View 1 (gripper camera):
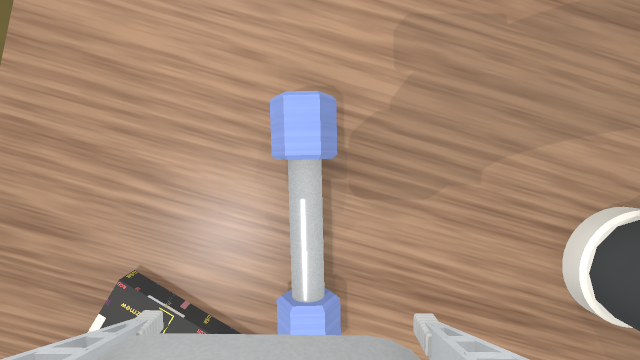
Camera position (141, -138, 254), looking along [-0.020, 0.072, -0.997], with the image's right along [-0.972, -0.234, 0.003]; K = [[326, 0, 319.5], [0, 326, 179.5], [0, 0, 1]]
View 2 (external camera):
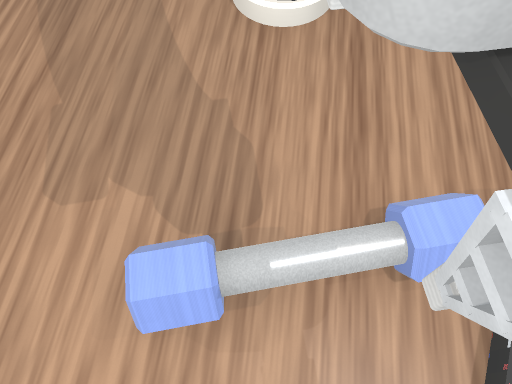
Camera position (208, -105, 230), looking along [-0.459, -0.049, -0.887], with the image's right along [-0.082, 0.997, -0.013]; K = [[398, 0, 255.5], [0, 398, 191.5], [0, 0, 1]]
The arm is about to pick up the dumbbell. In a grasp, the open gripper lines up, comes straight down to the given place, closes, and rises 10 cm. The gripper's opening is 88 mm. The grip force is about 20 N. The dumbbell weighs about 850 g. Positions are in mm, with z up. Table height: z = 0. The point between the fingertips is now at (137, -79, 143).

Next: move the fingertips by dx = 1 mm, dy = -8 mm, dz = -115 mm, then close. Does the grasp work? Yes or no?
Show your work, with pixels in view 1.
Open fingertips: (242, 226) and (367, 227)
Their height above the table: 28 mm
Way in: clear.
The fingers overlap it by 4 mm from their tips.
They meet a corner or a slope.
That's too steep for friction to hold.
Answer: No

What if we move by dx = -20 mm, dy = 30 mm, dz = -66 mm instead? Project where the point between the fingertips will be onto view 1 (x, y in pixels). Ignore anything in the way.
(322, 319)

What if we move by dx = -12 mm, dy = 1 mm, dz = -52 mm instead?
(319, 277)
